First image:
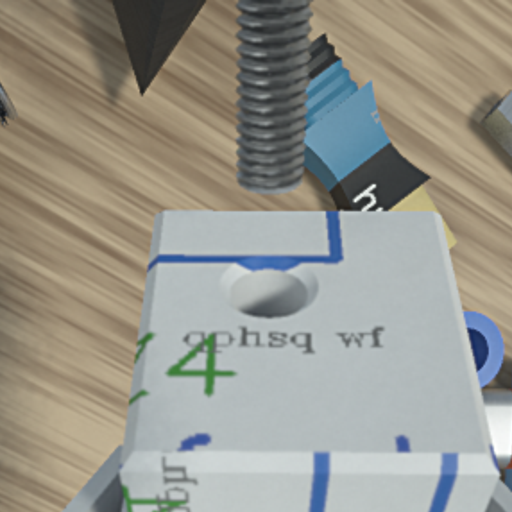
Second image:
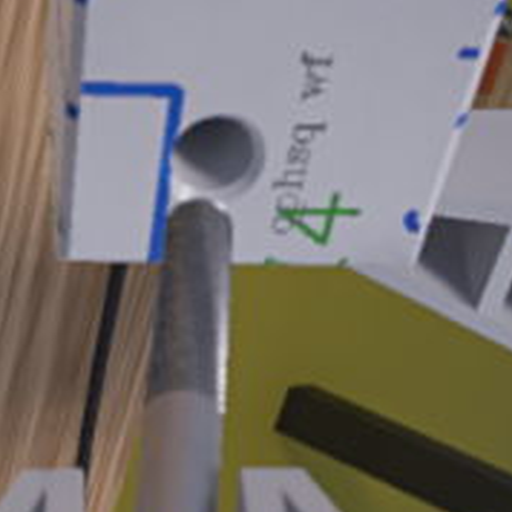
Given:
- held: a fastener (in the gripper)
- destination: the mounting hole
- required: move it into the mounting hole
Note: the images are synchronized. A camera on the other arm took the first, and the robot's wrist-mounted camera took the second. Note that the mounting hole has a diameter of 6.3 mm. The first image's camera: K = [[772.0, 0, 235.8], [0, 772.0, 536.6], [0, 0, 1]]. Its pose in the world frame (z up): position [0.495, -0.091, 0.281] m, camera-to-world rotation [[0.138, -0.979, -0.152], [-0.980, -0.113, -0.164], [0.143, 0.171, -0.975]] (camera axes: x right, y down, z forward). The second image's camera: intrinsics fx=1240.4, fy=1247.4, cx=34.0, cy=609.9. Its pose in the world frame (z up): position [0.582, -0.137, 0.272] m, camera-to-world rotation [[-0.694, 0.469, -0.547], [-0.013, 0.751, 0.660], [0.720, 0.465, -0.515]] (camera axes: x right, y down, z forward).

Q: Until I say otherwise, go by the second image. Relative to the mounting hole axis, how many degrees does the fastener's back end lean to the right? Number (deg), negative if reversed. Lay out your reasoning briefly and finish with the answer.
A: Tip at [199, 224]
20 mm back along its center line: [182, 420]
If it were straight, that would be at [232, 425]
The difference has a component of 47.9 px to the left
At about 16.31 px/mm, that's 47.9 / 16.31 = 2.9 mm
Its back end leans asin(2.9 / 20) = 8° that way, so its tip points to the right
Answer: -8
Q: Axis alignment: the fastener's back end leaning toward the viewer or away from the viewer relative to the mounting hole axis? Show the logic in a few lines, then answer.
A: If it were straight, the fastener would be seen about 37° from end-on
It's seen about 35° from end-on
Its back end leans 37 - 35 = 2° toward the viewer, so its tip points away from the viewer
Answer: toward
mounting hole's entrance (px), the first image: [268, 285]
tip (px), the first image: [269, 181]
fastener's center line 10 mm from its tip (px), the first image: [274, 20]
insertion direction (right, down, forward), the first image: [0.01, 0.57, 0.82]
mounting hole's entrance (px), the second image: [213, 160]
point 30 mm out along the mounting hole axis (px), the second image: [267, 451]
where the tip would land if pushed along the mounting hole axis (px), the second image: [188, 161]
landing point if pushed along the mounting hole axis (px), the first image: [267, 271]
